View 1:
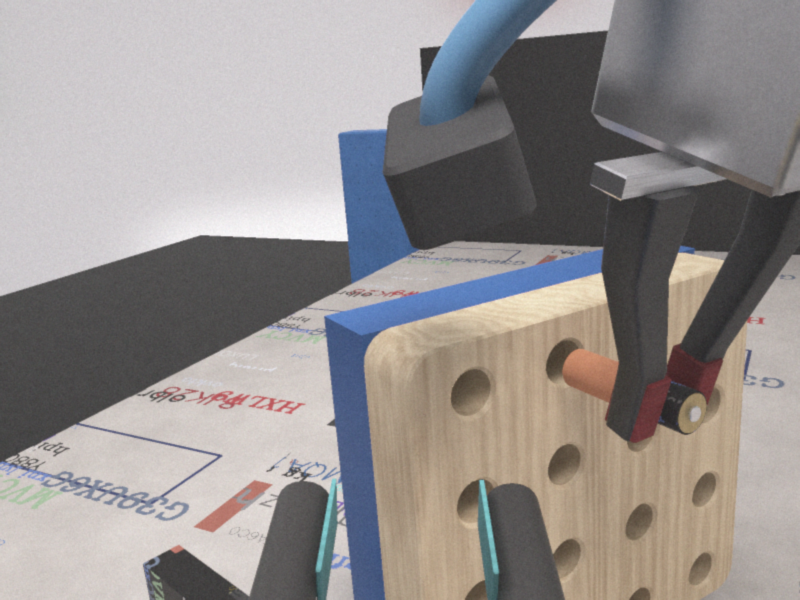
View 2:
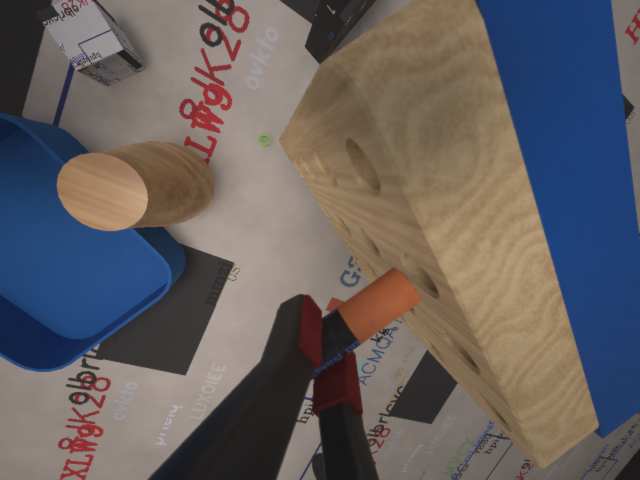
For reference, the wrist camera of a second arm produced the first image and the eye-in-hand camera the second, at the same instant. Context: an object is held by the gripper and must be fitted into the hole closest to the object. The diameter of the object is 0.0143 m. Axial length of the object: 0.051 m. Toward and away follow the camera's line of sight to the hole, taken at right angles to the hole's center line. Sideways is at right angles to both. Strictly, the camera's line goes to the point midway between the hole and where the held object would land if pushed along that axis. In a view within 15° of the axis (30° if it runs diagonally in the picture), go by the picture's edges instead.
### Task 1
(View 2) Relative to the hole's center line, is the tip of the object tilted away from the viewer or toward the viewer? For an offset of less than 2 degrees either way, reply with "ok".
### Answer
ok

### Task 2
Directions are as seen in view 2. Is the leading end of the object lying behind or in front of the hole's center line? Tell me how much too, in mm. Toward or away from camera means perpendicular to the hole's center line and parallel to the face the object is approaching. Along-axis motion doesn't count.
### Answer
behind, 0.8 mm

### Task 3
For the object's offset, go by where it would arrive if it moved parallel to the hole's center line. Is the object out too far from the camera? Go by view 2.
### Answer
Yes
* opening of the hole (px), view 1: [565, 363]
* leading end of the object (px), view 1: [576, 367]
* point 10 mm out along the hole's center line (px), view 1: [585, 371]
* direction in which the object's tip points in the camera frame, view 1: [-0.52, -0.21, 0.83]
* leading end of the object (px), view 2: [406, 283]
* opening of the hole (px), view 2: [417, 274]
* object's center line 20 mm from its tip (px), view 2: [359, 317]
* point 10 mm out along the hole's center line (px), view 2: [394, 291]
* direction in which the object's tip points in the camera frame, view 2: [0.82, -0.57, 0.03]
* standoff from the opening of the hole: 4.7 mm
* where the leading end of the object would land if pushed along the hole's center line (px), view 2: [417, 275]
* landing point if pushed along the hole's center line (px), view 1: [567, 364]

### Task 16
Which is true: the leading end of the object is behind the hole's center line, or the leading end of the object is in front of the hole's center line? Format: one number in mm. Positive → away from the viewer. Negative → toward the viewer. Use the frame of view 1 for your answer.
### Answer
0.8

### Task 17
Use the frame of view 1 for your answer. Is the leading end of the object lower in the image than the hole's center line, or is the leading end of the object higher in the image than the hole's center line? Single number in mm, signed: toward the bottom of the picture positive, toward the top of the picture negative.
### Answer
0.0
